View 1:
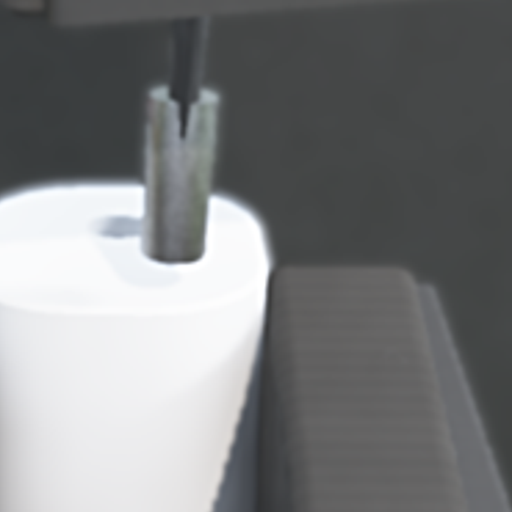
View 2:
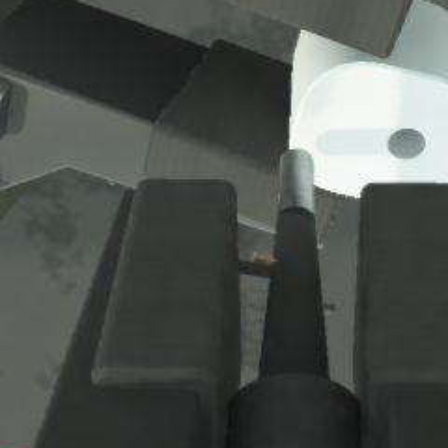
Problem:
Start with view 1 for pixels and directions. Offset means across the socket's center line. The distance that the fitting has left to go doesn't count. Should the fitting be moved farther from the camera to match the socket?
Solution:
Yes
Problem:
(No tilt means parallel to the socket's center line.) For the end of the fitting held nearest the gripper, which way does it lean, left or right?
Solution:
right
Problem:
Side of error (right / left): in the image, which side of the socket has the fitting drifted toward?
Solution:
Right
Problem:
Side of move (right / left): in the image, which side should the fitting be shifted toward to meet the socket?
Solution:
Left
